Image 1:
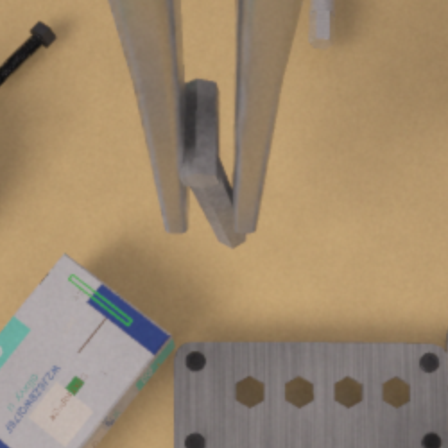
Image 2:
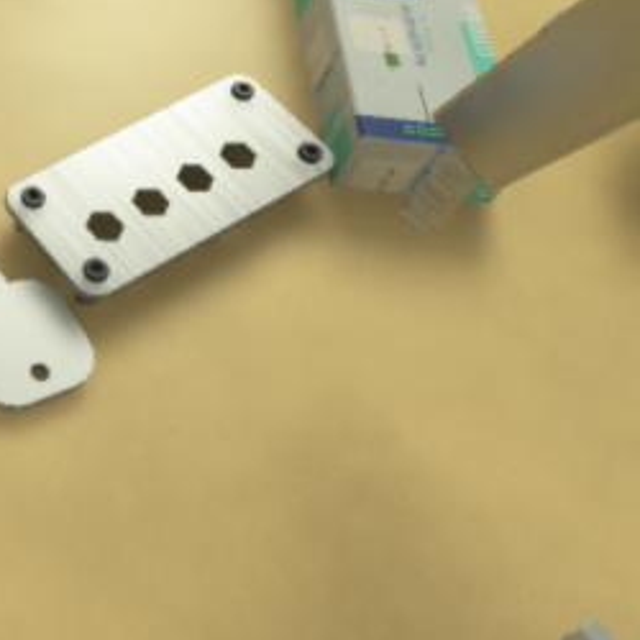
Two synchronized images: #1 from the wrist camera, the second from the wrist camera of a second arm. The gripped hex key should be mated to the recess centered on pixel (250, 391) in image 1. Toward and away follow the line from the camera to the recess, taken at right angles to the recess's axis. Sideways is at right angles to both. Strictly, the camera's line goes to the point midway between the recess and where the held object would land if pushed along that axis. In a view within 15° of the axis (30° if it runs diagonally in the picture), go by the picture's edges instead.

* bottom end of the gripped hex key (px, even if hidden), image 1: [232, 234]
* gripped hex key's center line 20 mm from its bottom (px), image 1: [220, 207]
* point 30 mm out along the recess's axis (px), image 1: [254, 374]
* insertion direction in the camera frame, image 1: [0.00, 0.09, 1.00]
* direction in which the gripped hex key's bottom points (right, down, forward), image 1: [0.15, 0.08, 0.99]
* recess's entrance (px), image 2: [238, 155]
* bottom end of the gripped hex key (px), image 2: [417, 219]
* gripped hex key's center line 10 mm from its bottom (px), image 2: [446, 185]
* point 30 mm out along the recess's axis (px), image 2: [287, 62]
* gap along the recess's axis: 17.4 mm
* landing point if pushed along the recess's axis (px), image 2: [378, 267]
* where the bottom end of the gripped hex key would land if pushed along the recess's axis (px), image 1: [232, 255]
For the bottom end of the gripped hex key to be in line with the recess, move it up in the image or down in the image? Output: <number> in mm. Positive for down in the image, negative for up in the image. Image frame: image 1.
35.9
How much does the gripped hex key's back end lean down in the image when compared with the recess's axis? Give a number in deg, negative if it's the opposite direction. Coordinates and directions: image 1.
1
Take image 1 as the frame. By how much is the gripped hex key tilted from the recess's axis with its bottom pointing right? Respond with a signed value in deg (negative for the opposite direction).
9
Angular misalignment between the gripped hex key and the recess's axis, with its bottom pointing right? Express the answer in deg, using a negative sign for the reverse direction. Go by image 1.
9
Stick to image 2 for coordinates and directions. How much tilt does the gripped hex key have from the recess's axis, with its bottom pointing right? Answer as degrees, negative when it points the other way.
-2
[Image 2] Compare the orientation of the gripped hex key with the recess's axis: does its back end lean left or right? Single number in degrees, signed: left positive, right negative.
-2
